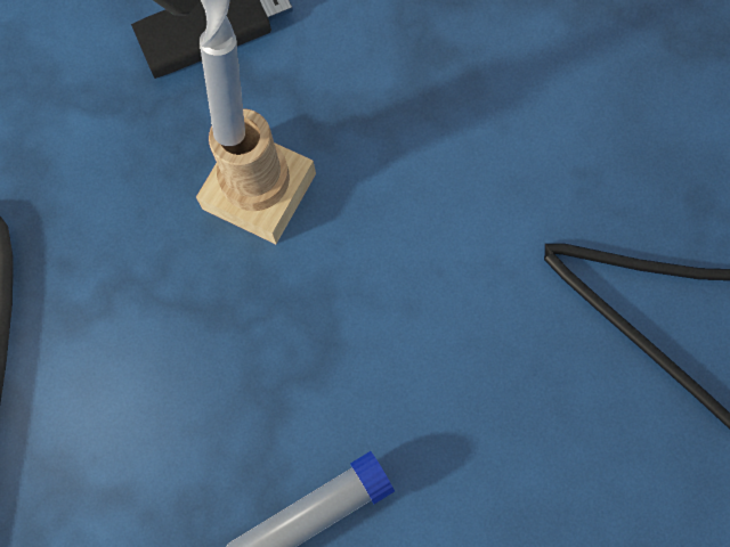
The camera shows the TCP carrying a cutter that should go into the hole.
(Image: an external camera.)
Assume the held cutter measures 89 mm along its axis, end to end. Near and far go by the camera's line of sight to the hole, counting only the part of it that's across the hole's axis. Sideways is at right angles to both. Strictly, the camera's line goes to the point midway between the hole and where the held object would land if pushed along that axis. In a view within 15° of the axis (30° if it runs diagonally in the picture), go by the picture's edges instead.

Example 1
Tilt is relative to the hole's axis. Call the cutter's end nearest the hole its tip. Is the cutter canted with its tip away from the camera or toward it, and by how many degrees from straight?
Tip toward the camera, 6°
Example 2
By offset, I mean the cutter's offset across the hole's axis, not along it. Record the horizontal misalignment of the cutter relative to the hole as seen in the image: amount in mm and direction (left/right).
2 mm left
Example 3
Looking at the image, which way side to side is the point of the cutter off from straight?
Left
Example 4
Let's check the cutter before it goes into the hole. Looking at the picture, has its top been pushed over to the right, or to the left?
Right
